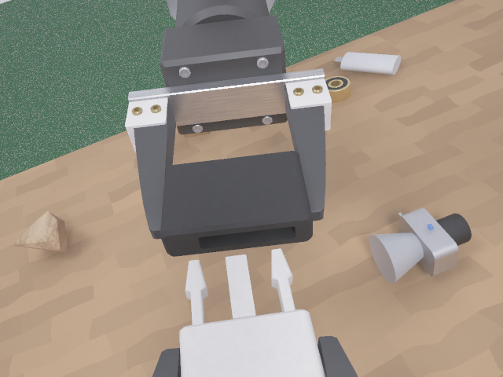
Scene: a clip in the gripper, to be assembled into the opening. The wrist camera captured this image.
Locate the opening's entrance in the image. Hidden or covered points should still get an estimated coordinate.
[247, 237]
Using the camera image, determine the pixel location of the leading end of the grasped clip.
[235, 260]
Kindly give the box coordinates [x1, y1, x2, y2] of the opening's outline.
[197, 226, 295, 249]
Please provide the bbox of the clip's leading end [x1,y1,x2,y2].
[188, 248, 281, 271]
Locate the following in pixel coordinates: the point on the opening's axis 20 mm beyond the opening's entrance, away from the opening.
[251, 290]
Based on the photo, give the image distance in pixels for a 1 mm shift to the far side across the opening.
1.8
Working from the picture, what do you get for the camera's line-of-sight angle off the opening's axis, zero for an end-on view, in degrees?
53.6
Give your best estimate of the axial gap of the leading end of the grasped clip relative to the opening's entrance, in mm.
10.9
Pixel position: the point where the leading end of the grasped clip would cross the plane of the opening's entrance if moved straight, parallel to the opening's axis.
[234, 232]
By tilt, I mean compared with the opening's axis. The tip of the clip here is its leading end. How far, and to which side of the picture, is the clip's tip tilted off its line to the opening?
3.8° to the left
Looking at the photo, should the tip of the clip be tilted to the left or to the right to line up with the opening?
To the right.
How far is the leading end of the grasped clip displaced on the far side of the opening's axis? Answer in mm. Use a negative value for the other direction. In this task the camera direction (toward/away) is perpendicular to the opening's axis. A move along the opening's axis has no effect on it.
-3.6
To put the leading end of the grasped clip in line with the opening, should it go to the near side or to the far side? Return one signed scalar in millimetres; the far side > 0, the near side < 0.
+3.6
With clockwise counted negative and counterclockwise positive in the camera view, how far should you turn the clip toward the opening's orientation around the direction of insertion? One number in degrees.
+3.6°
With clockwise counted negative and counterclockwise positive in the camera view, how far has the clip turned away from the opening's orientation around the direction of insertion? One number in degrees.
-3.6°
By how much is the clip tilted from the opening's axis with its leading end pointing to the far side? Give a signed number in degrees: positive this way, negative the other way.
+0.2
